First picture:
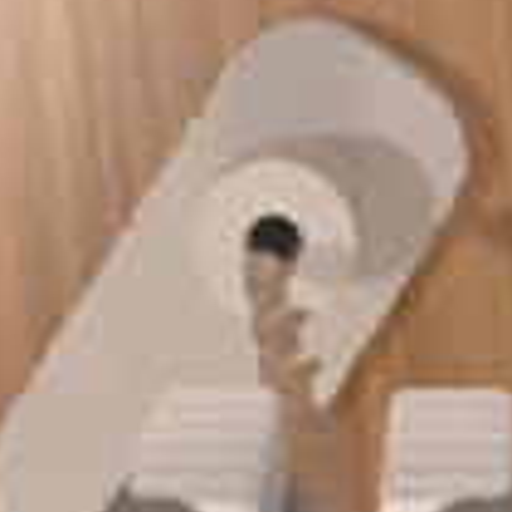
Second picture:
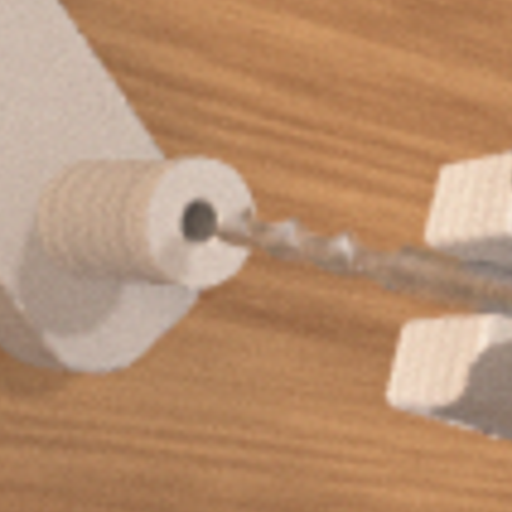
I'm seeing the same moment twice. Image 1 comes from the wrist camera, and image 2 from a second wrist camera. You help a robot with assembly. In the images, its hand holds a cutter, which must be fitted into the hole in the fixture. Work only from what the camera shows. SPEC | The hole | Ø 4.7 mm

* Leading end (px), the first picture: (269, 267)
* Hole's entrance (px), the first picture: (273, 242)
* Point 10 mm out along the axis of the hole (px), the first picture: (263, 261)
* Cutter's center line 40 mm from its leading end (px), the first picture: (309, 454)
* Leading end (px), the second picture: (231, 223)
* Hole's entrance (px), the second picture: (202, 222)
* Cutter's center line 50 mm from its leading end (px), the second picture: (488, 290)
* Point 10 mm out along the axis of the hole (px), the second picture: (257, 224)
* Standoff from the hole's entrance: 7 mm
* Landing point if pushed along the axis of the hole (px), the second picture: (194, 221)
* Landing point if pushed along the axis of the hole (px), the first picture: (275, 253)

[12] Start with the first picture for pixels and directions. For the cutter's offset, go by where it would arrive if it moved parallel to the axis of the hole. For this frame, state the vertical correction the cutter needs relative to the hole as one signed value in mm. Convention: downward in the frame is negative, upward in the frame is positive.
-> +1 mm

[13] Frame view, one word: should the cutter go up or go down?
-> up

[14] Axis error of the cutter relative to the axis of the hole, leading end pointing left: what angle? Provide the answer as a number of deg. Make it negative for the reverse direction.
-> 8

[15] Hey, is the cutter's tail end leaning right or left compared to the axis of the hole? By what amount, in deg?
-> Right, 8 deg

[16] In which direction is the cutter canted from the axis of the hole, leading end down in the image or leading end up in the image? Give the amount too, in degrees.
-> Up, 8 deg

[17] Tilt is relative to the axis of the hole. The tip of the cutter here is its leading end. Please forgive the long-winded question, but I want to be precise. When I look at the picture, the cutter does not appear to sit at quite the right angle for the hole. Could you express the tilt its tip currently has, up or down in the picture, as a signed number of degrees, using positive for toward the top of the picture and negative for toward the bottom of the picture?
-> +8°

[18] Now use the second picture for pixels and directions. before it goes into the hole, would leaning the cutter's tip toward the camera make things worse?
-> no

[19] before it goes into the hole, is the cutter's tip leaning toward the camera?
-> no
